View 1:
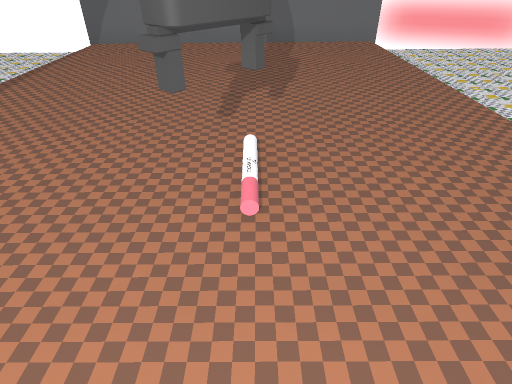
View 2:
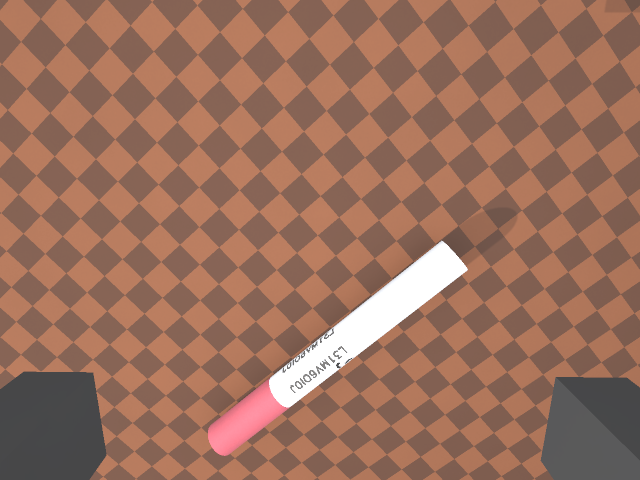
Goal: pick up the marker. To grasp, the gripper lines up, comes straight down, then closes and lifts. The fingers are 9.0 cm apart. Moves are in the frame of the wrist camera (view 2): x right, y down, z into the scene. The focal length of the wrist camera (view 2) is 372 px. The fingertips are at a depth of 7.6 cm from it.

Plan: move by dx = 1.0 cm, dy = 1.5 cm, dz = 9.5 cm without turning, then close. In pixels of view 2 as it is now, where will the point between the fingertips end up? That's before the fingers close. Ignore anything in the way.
(343, 350)

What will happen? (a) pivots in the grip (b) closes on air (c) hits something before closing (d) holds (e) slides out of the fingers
d
